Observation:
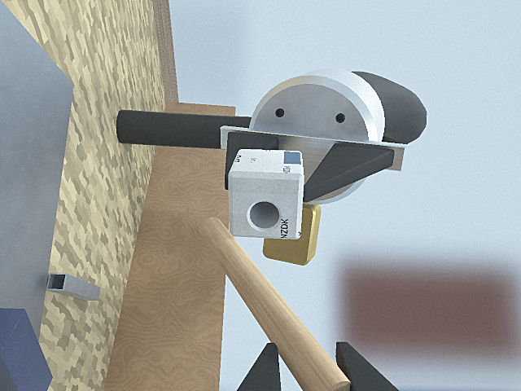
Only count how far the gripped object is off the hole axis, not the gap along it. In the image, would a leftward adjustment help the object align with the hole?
No

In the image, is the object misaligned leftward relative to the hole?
Yes

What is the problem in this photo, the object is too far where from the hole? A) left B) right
A

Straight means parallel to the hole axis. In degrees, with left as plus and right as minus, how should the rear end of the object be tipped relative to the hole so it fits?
+29°

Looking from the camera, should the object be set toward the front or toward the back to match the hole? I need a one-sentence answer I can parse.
It should be set toward the front.
